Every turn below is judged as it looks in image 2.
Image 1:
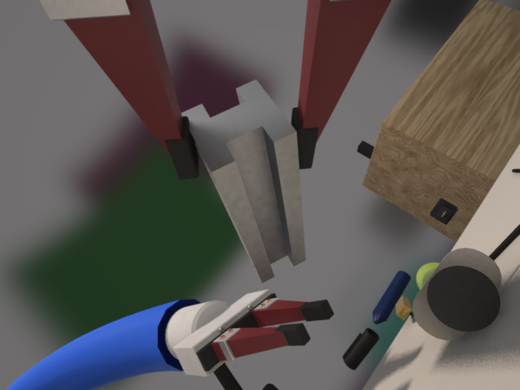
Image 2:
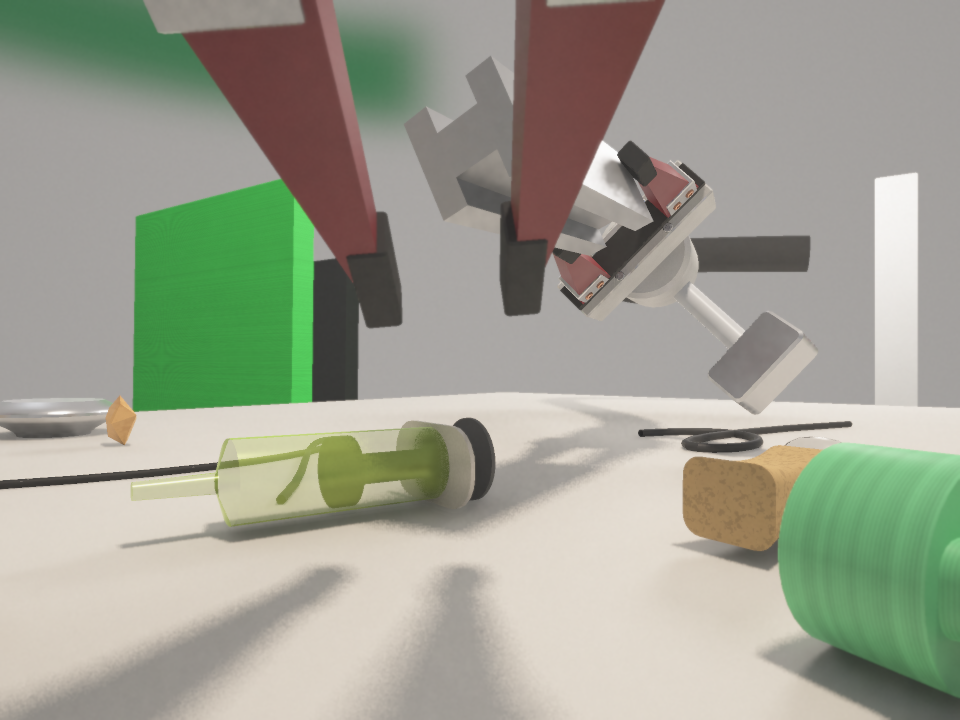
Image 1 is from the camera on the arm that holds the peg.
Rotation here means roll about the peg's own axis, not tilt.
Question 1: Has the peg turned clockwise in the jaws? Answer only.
yes
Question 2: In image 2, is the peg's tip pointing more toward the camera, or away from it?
toward
